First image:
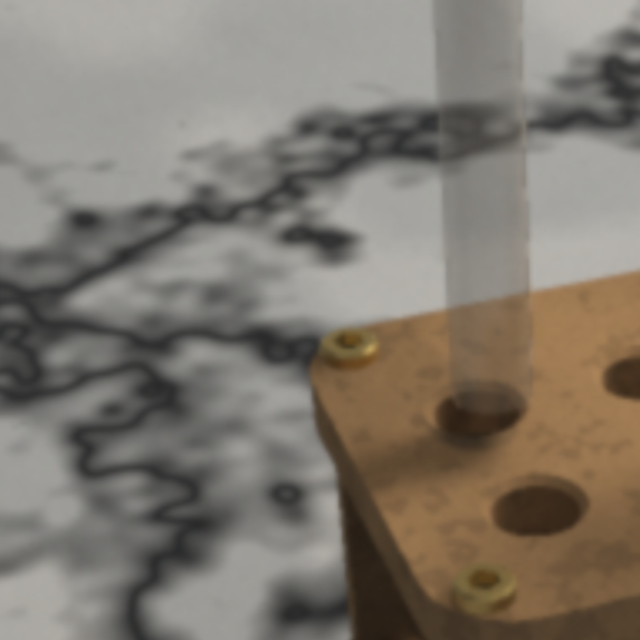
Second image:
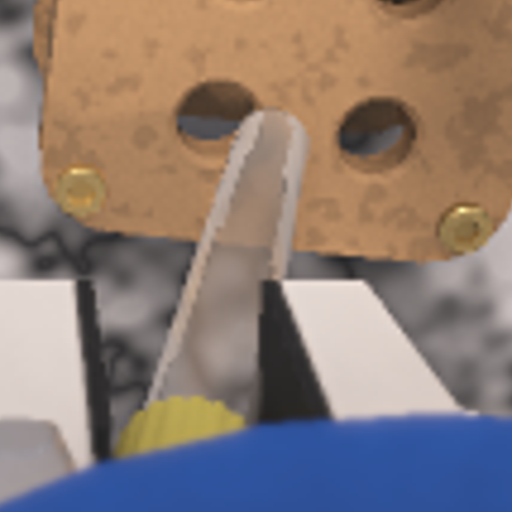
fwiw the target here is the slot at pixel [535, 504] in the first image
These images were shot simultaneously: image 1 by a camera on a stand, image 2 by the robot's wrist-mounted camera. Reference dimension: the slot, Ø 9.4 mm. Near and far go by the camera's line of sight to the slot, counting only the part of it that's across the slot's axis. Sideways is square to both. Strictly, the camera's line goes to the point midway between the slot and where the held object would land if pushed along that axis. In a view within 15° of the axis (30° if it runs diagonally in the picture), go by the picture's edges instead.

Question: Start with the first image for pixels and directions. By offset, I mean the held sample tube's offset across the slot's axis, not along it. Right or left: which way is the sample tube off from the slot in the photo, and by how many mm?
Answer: Left, 4.0 mm
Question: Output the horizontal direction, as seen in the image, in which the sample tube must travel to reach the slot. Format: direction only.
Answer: right
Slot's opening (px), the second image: (377, 140)
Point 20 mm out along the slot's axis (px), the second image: (413, 211)
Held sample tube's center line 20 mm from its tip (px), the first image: (485, 216)
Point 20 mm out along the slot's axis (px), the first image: (529, 339)
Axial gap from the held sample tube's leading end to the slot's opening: 4.5 mm
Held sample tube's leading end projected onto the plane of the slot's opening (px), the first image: (494, 436)
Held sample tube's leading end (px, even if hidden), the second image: (271, 143)
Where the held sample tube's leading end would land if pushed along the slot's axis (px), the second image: (266, 128)
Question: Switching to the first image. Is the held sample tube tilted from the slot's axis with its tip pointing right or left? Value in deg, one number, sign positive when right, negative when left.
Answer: 0
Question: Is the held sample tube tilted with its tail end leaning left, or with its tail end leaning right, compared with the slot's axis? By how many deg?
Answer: 0°
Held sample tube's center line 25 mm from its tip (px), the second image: (254, 211)
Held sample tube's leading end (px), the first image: (492, 400)
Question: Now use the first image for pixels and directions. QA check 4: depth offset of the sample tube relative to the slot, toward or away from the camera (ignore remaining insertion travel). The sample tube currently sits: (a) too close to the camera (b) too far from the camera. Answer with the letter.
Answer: b
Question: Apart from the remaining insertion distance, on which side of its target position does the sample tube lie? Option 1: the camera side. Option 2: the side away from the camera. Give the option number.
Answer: 2
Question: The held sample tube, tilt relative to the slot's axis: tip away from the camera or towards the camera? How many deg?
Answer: 14° towards
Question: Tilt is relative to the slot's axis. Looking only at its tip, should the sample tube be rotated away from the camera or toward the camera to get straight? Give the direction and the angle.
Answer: Away from the camera, 14°
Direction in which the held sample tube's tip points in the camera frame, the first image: [0.00, 0.90, 0.44]
